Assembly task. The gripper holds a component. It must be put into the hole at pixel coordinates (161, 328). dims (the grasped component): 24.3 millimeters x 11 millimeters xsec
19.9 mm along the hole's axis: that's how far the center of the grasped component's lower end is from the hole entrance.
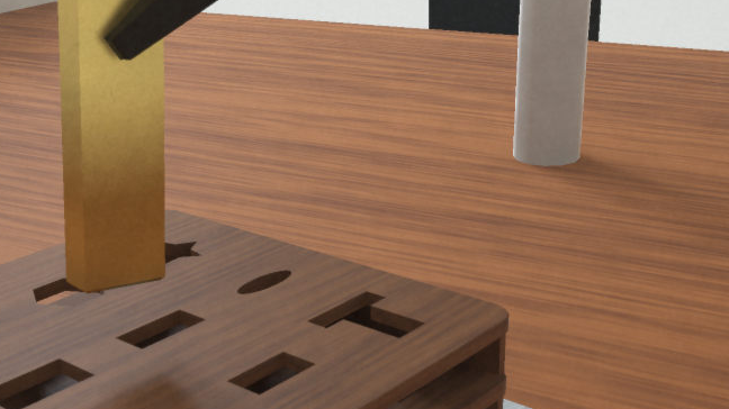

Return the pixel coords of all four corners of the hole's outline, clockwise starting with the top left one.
[115, 337], [179, 309], [206, 319], [141, 349]
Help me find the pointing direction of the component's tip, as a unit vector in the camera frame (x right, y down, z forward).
[-0.02, 0.96, 0.27]
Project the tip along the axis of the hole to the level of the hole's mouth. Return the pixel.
[122, 348]
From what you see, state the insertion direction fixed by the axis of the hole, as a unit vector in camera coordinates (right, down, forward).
[0.04, 0.93, 0.36]
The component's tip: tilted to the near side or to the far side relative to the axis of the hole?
near side
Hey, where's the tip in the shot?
[116, 282]
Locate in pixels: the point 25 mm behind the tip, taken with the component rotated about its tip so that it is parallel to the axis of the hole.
[107, 195]
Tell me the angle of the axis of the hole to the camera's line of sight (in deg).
65
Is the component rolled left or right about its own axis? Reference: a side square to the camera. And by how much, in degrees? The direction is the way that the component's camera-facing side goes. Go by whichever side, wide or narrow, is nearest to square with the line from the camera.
29° right
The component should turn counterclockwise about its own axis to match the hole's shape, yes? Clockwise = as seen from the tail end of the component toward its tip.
yes
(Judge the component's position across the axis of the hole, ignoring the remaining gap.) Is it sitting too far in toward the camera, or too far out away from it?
Too far in toward the camera
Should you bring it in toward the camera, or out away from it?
Out away from it
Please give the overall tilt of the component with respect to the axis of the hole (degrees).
7
